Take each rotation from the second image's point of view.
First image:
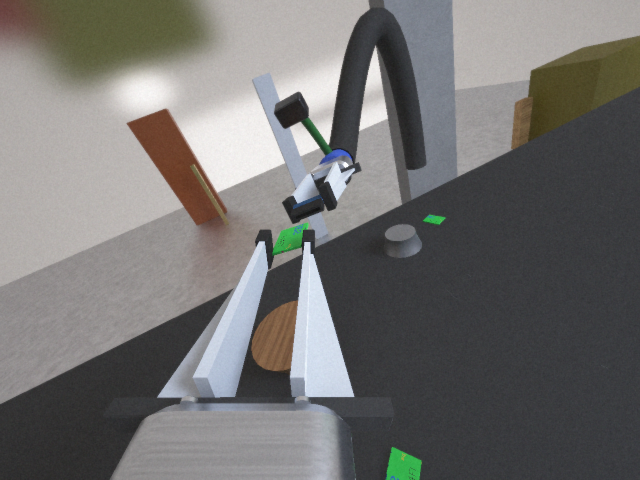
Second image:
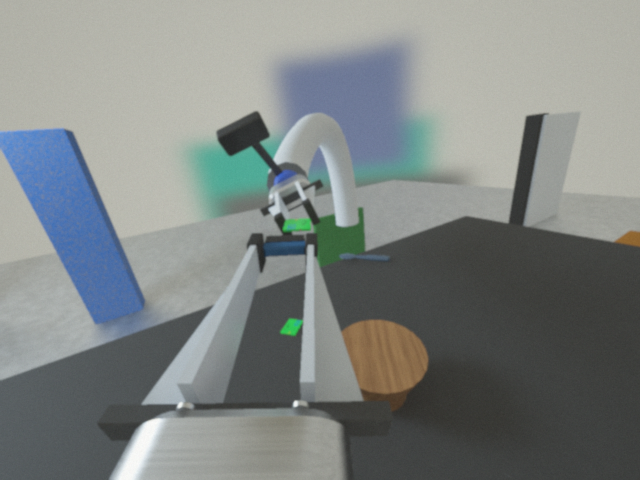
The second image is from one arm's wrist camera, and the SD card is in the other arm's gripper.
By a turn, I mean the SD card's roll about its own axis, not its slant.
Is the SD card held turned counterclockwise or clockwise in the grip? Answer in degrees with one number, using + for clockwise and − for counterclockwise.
23.1
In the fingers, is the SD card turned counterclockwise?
No
